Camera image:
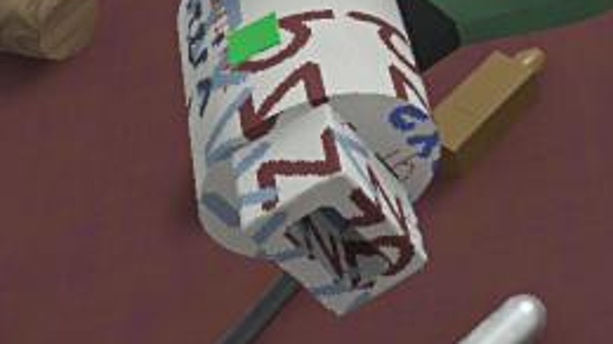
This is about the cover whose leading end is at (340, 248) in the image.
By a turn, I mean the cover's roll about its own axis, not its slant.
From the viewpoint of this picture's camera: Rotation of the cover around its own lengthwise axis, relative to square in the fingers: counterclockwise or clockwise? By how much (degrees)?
counterclockwise, 14°
